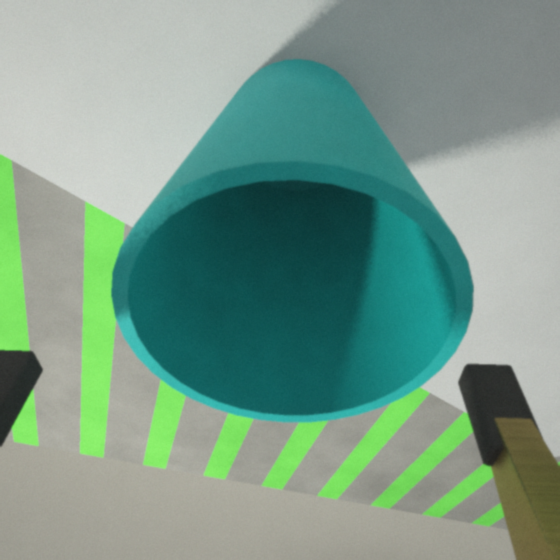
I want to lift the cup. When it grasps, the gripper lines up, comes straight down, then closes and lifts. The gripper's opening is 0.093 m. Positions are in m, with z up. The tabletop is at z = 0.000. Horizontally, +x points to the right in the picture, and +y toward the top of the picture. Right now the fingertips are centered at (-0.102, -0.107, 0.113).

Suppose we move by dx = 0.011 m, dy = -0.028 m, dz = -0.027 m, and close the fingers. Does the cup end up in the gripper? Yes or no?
No

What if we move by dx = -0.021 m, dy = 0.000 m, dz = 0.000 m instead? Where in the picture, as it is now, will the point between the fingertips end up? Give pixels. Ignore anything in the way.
(153, 363)
